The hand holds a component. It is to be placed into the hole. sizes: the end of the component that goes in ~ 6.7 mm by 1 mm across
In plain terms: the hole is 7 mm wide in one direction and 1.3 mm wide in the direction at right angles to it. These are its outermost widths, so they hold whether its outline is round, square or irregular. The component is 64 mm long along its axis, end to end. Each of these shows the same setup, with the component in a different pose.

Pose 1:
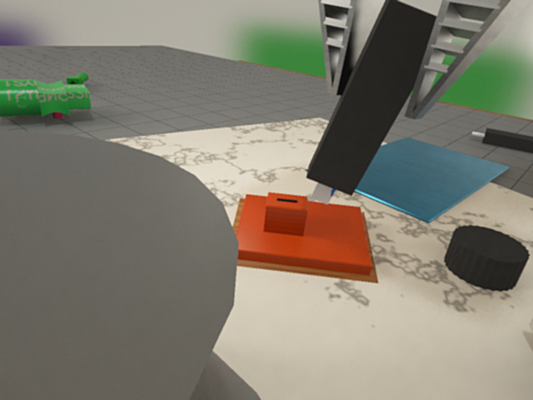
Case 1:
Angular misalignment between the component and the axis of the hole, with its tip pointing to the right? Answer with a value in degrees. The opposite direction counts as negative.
-14
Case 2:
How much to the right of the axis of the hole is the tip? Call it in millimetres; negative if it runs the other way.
11.1
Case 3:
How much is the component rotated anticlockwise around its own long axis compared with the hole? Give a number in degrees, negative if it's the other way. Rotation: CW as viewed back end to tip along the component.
-6
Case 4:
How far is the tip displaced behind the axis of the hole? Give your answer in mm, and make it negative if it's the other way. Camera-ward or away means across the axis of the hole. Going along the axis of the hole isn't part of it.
-0.7
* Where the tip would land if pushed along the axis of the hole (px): x=317, y=206

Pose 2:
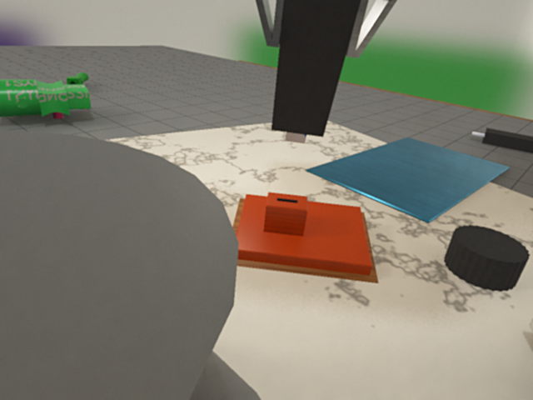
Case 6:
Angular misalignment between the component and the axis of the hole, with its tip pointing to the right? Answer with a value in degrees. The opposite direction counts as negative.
-2
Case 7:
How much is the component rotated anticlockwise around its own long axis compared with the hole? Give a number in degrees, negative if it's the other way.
-1
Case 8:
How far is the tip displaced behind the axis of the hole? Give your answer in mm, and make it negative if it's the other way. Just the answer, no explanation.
3.6
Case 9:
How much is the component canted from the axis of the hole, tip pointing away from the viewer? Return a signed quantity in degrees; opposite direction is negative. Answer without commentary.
23
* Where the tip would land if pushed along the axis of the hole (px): x=287, y=194

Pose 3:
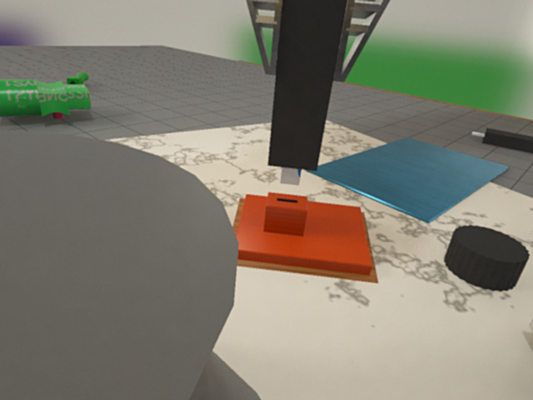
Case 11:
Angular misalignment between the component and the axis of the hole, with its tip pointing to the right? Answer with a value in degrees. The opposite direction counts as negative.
0
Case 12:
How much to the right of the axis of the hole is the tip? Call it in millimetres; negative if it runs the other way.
0.0
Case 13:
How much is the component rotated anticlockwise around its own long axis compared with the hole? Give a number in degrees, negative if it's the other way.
0
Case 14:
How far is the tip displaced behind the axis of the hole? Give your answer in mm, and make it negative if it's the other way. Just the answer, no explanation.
0.0
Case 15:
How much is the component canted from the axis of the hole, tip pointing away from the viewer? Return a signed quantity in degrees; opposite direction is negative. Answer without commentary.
0
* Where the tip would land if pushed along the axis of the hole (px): x=287, y=200

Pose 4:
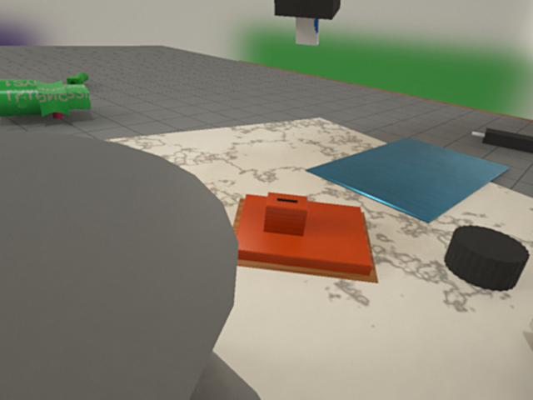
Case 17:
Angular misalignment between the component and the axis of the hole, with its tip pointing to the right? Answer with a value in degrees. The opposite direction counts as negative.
6
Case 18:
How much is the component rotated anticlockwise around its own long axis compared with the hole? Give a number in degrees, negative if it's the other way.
-16
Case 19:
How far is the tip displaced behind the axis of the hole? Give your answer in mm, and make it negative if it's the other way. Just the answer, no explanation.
6.8
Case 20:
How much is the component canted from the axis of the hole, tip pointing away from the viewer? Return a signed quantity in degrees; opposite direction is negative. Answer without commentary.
10
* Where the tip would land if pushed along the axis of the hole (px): x=287, y=190

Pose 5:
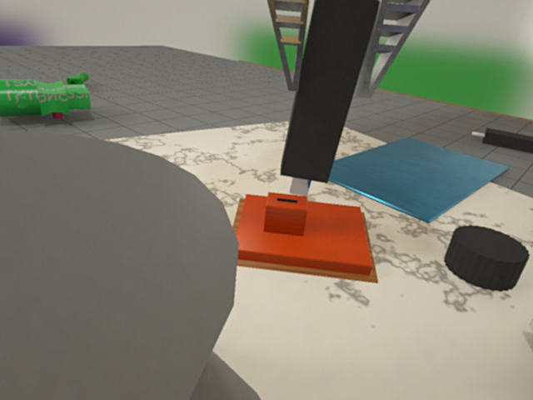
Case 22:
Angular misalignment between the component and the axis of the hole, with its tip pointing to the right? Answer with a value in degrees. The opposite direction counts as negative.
-5
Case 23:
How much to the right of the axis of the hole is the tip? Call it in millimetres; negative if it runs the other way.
3.5
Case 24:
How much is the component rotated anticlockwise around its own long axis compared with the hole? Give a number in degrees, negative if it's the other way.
1
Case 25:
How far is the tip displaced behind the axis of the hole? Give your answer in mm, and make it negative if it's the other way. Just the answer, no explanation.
1.3
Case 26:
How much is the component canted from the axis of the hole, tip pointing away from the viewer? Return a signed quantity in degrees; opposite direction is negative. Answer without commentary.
-2
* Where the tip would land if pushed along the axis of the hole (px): x=297, y=199

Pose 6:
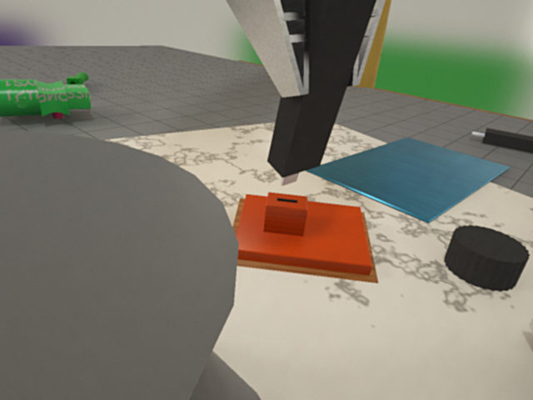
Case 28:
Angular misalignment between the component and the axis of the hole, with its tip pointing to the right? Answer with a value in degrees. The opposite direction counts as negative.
-6
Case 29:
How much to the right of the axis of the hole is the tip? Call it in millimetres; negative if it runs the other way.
-0.5
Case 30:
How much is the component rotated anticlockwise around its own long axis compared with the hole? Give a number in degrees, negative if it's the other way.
39
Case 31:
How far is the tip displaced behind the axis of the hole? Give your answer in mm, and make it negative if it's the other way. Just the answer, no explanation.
2.7
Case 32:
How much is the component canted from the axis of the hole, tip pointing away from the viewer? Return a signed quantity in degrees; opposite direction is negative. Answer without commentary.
8
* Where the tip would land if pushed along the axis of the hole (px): x=286, y=196
